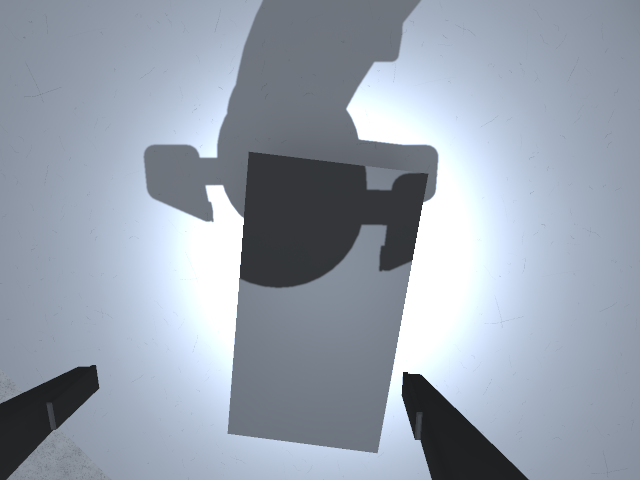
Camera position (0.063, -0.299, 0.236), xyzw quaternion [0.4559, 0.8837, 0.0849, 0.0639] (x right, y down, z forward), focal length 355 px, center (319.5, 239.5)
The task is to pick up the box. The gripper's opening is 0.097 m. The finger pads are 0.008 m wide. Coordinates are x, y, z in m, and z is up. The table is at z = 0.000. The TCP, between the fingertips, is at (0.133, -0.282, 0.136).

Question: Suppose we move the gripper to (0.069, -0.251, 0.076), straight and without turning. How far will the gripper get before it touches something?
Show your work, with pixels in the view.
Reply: Path of the gripper's tip: (248, 379) to (409, 237)
Height above the table: 0.136 m to 0.076 m
Nothing is in the way.
Answer: All the way

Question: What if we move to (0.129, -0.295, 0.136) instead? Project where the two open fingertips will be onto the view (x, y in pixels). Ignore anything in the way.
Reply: (68, 344) and (377, 351)

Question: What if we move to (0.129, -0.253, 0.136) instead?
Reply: (179, 415) and (480, 423)
